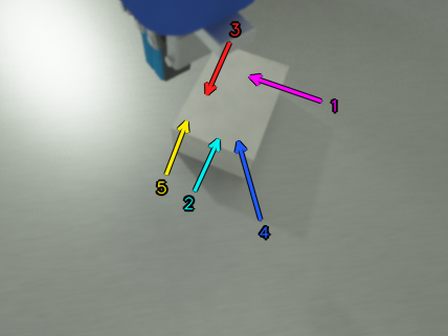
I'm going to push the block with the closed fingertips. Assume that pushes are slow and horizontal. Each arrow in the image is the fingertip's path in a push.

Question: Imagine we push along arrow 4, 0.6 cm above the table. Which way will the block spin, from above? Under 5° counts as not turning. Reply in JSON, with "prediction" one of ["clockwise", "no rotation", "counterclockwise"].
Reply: {"prediction": "no rotation"}
